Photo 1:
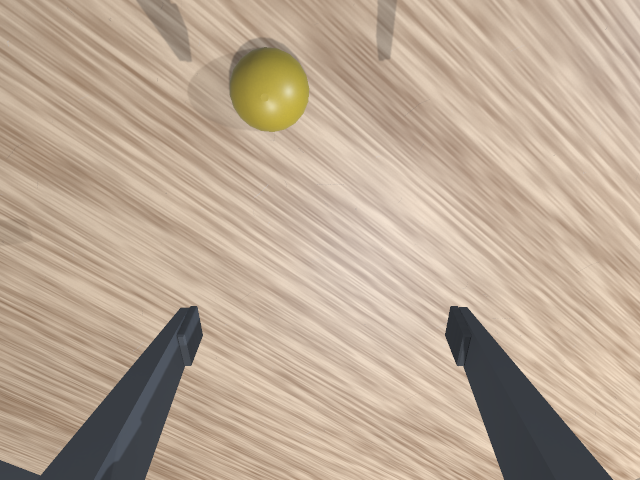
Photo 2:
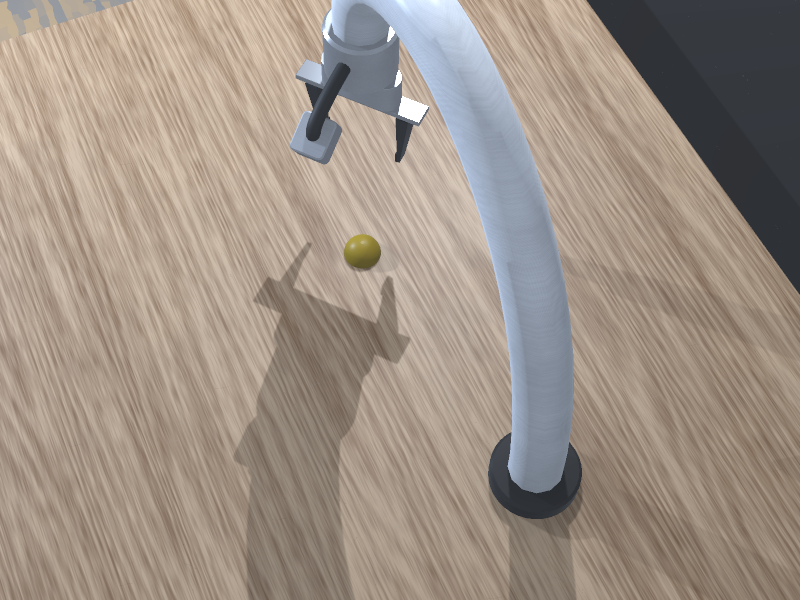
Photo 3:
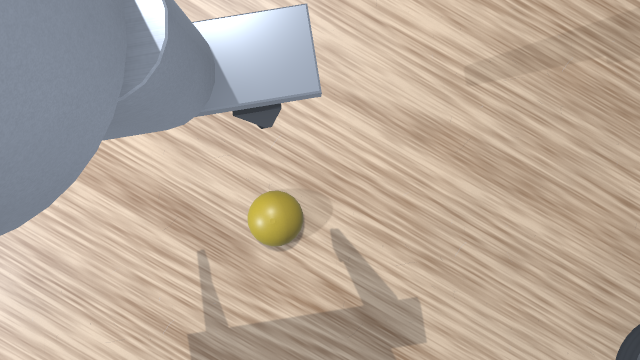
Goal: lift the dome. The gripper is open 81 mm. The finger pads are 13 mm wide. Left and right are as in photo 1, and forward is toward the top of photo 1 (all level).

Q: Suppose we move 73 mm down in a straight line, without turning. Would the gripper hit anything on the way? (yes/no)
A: no
